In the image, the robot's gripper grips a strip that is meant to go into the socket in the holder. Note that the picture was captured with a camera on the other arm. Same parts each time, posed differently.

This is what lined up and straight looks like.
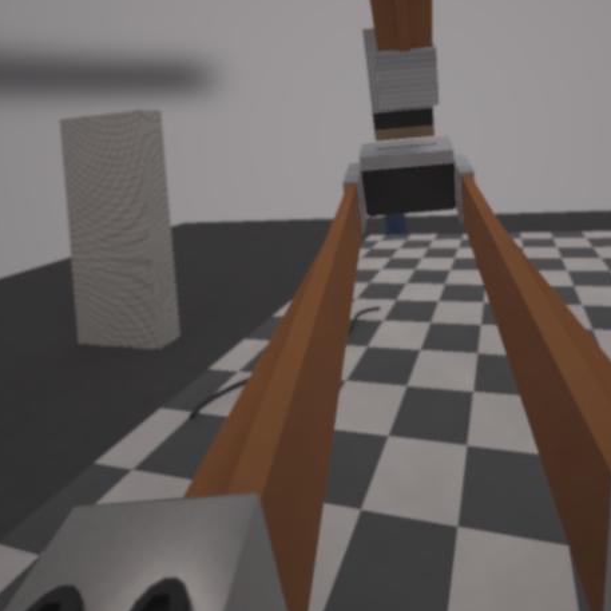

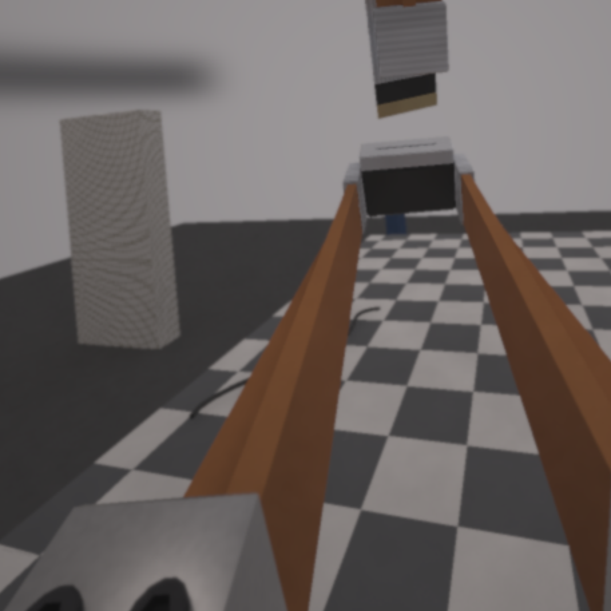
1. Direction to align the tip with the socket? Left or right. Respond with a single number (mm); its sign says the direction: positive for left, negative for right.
1.9
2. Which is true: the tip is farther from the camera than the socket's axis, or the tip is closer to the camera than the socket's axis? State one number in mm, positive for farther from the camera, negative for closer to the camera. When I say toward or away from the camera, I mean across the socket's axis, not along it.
-12.2
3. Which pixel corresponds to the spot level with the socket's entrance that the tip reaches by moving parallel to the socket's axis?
(412, 161)
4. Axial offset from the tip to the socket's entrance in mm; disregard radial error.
16.4 mm

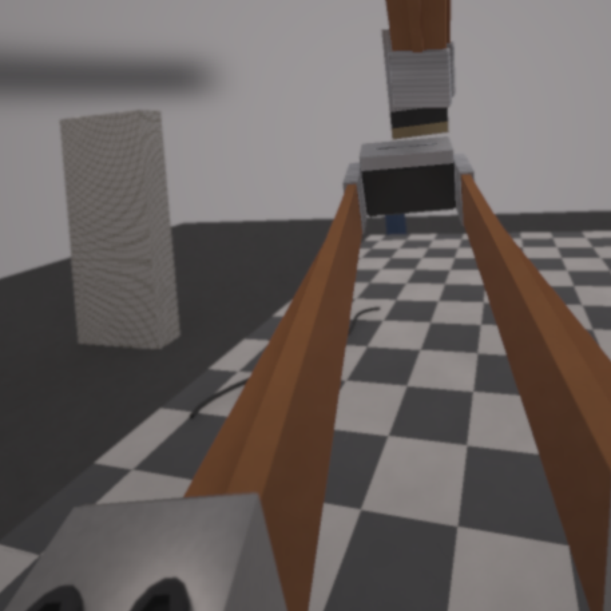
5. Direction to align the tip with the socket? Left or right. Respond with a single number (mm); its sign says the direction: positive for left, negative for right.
5.4
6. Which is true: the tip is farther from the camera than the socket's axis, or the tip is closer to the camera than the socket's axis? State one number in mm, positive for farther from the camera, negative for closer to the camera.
3.9
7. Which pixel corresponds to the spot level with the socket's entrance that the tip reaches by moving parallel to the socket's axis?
(421, 140)
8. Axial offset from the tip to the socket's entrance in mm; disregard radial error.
1.7 mm

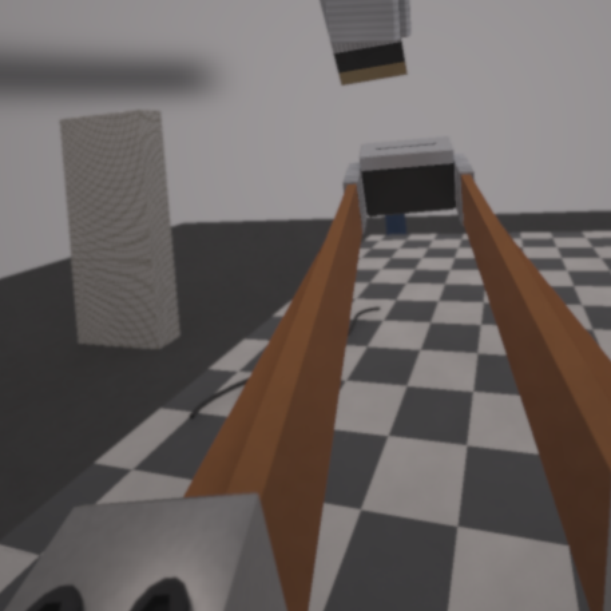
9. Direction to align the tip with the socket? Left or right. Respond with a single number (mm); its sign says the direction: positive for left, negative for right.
-7.8
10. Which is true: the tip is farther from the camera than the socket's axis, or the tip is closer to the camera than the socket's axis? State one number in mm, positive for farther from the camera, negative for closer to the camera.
-7.6
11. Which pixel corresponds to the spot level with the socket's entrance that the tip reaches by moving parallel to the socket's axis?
(383, 157)
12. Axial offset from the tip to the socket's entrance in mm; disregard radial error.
25.8 mm

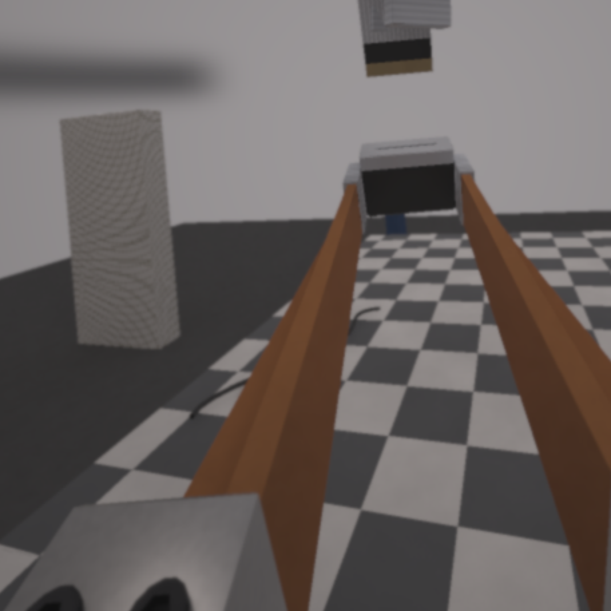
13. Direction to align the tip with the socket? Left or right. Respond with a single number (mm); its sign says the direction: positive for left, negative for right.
0.1
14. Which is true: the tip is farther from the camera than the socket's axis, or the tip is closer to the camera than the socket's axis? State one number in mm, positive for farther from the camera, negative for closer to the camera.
-5.8
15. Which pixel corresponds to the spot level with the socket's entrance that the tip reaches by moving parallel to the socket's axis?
(406, 153)
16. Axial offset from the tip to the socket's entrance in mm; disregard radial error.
26.3 mm

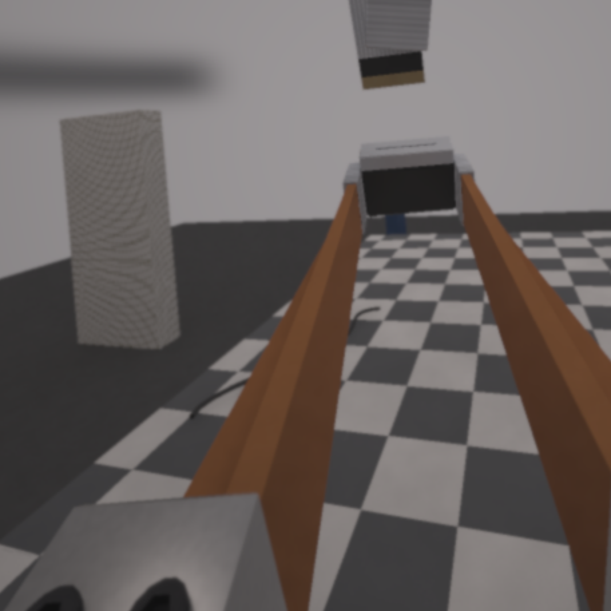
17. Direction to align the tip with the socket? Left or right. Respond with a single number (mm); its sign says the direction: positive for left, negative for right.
-2.1
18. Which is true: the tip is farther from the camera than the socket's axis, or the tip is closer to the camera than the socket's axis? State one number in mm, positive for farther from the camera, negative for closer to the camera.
0.0
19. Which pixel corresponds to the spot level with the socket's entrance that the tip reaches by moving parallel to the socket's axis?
(399, 146)
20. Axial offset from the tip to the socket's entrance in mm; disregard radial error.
21.3 mm

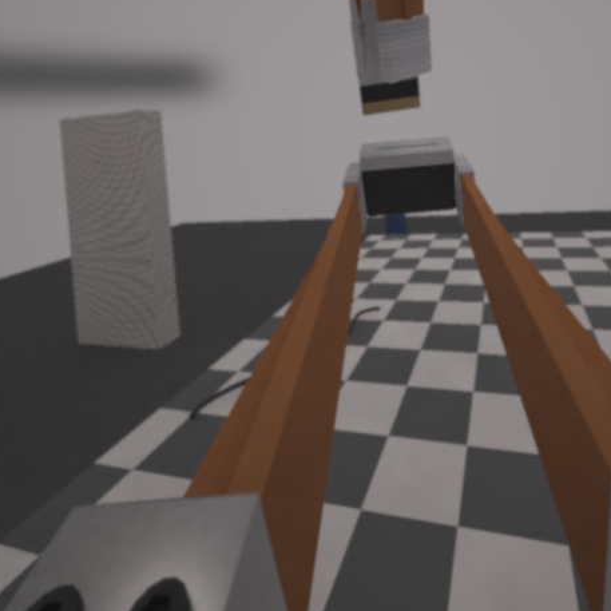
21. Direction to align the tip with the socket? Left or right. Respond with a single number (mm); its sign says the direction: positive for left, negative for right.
-3.5
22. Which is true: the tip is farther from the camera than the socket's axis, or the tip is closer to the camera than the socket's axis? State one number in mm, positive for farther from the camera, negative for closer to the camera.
4.1
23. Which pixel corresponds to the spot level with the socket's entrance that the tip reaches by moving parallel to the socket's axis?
(395, 142)
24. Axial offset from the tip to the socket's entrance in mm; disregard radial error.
11.5 mm

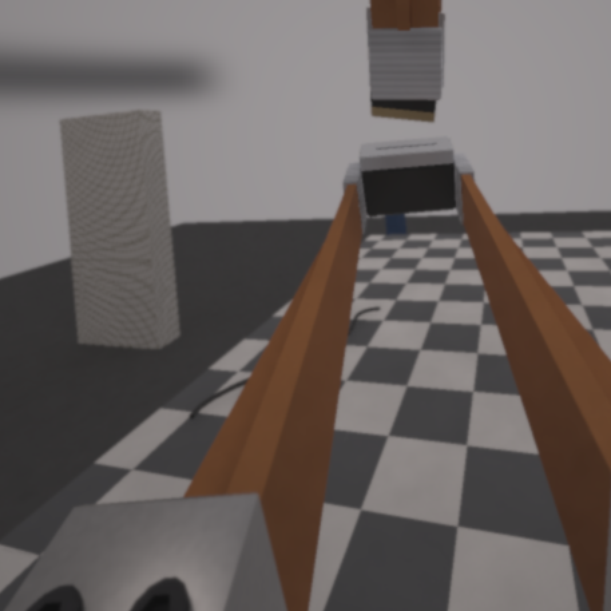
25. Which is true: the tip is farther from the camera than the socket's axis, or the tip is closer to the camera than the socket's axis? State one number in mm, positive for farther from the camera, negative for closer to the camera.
-5.5
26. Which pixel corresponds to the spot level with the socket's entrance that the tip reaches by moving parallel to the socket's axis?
(405, 152)
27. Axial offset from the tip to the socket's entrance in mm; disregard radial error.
11.9 mm
